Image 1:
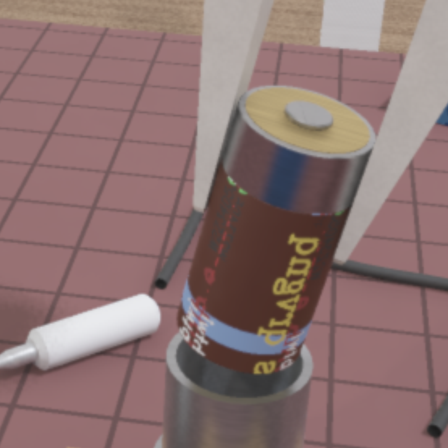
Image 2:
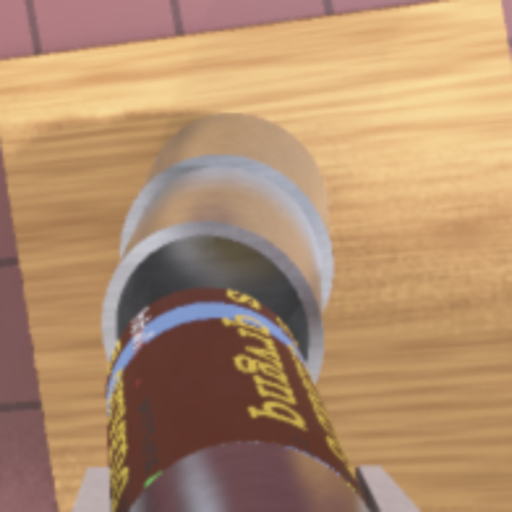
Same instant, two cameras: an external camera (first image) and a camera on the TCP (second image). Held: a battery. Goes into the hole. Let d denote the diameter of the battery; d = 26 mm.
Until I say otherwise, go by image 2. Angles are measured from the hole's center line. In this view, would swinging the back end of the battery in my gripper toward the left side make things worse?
No
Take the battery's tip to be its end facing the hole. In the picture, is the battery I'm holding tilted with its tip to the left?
Yes
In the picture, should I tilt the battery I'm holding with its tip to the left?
No
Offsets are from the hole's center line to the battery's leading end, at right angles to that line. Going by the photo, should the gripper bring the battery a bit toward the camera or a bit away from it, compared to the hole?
A bit toward the camera, 3 mm.
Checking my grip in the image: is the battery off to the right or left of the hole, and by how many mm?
Right, 1 mm
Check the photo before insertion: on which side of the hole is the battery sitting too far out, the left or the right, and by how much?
The right, 1 mm
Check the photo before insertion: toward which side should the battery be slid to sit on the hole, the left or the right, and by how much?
The left, 1 mm
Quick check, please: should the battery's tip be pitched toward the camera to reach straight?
Yes
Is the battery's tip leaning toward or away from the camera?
It's leaning away from the camera.
